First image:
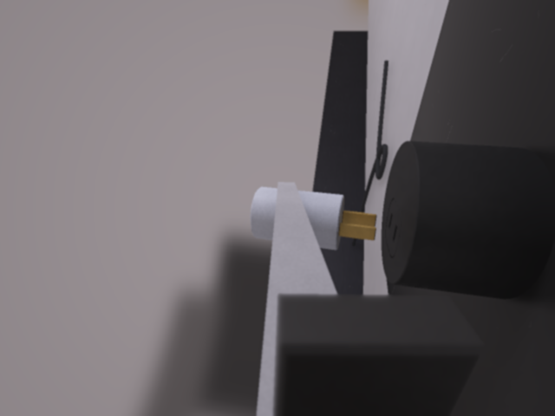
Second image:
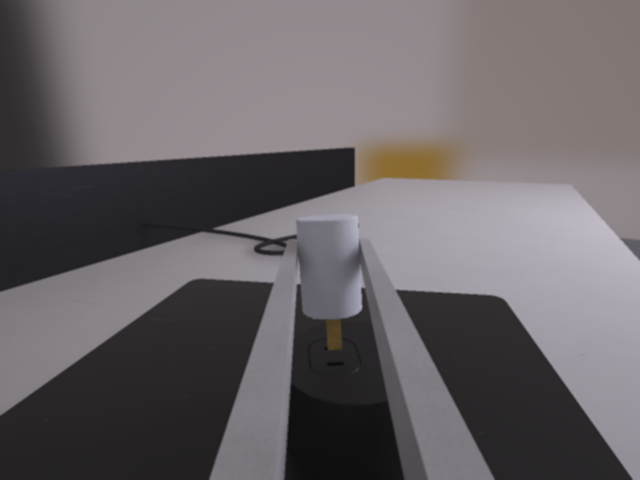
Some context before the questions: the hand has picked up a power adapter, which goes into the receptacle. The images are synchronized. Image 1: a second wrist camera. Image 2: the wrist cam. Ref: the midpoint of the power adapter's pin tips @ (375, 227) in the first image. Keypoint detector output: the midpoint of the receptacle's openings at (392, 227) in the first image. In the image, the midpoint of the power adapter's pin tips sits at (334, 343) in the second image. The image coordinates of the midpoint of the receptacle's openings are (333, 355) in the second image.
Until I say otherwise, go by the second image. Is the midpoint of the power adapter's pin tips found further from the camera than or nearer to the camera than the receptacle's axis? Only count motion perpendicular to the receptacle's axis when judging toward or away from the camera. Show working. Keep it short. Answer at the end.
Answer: The second image: leading end at (334, 343), receptacle at (333, 355)
The first image: leading end at (375, 227), receptacle at (392, 227)
Let g be the gap along the axis, d the offset away from the second image's camera, and s the offset to the right in the second image
s ≈ 0.3 mm
In the second image it looks 5.3 mm out along the axis: 0.83 g + 0.56 d = 5.3
In the first image it looks 0.8 mm across the axis (down is positive): -0.52 d - 0.85 s = 0.8
Solving: g = 7.8 mm, d = -2.0 mm
So: nearer
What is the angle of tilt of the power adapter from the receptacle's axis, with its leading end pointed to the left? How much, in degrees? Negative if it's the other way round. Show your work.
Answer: Leading end at (334, 343)
50 mm back along its center line: (327, 235)
If it were straight, that would be at (333, 238)
The difference has a component of 5.4 px to the left
At about 2.33 px/mm, that's 5.4 / 2.33 = 2.3 mm
Its back end leans asin(2.3 / 50) = 3° that way, so its leading end points to the right
So: -3
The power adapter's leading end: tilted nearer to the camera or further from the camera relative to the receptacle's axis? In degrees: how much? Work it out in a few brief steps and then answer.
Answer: If it were straight, the power adapter would be seen about 58° from end-on
It's seen about 64° from end-on
Its back end leans 64 - 58 = 6° further from the camera, so its leading end points nearer to the camera
So: nearer, 6 degrees
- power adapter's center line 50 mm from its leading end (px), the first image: (274, 214)
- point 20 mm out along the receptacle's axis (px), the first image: (349, 222)
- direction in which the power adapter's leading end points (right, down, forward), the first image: [0.96, 0.11, -0.27]
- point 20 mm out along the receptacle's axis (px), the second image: (333, 317)
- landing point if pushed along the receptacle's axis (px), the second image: (334, 358)
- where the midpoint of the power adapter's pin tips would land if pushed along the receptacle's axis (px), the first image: (393, 229)
